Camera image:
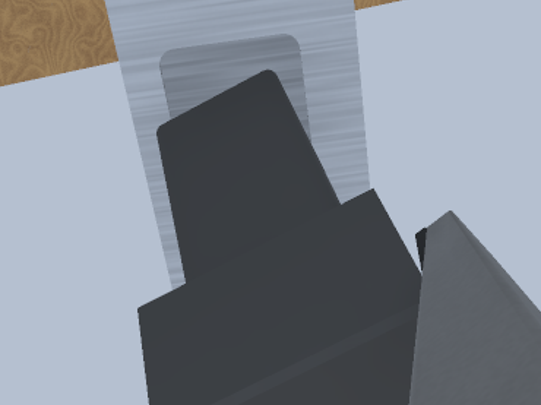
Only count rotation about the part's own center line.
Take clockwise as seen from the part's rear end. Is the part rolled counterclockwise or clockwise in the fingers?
clockwise
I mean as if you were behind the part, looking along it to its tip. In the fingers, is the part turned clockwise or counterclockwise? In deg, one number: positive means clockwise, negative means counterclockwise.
18
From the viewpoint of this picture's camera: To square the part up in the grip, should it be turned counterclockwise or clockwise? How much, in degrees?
counterclockwise, 18°
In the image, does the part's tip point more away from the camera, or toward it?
away
